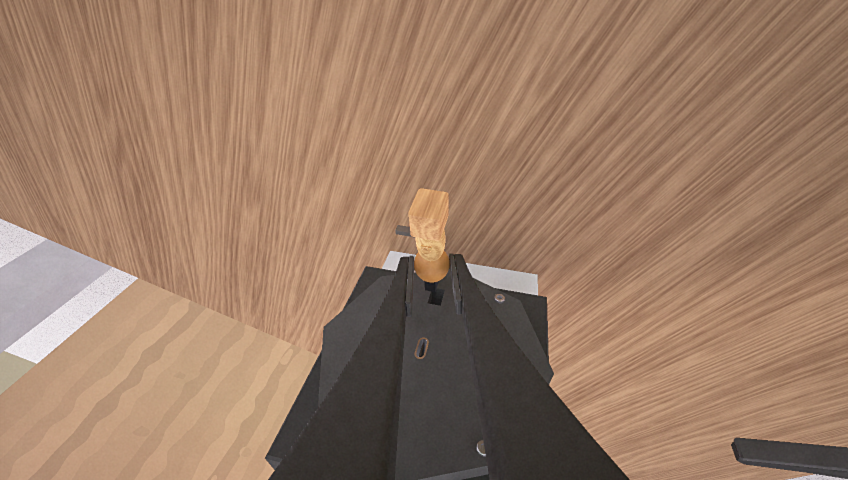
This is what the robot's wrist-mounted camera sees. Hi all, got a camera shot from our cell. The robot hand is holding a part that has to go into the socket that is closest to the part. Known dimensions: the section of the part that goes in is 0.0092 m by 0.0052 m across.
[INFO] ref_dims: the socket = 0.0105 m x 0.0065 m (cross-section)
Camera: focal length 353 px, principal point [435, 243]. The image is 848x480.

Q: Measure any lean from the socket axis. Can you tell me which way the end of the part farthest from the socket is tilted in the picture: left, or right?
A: Left
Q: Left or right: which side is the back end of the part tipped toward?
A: Left
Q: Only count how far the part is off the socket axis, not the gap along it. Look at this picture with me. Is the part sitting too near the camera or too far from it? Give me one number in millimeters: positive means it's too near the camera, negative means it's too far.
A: -3.2 mm
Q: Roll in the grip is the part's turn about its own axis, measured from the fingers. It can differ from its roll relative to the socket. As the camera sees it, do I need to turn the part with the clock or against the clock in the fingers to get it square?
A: against
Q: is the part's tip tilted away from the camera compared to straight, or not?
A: yes
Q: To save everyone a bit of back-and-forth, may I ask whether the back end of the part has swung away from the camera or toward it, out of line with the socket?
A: Toward
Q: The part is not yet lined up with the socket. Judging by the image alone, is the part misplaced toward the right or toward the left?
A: Toward the left
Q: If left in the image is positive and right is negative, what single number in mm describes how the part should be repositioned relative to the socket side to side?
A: -1.9 mm
